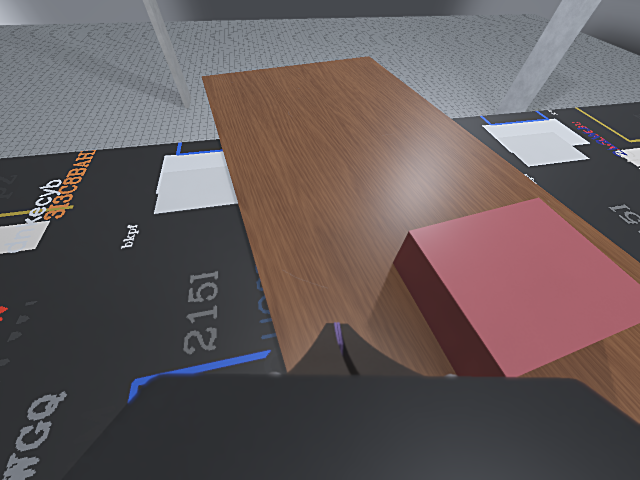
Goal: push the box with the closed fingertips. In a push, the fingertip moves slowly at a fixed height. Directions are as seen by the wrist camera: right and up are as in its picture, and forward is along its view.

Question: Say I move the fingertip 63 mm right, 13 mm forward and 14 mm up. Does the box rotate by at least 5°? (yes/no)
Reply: no

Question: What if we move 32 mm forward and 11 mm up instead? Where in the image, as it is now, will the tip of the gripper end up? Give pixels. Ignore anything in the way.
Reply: [332, 289]

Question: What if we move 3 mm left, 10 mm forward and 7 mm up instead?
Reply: [327, 307]
